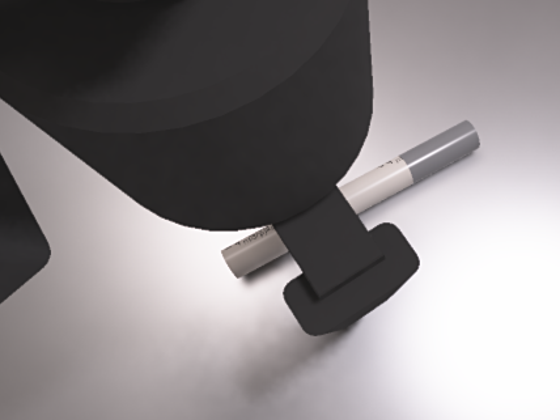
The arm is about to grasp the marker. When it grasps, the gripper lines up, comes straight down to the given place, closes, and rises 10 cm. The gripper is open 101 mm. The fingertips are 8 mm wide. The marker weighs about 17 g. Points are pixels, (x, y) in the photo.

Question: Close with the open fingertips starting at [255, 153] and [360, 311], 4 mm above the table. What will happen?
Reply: It's held firmly, and lifts cleanly.
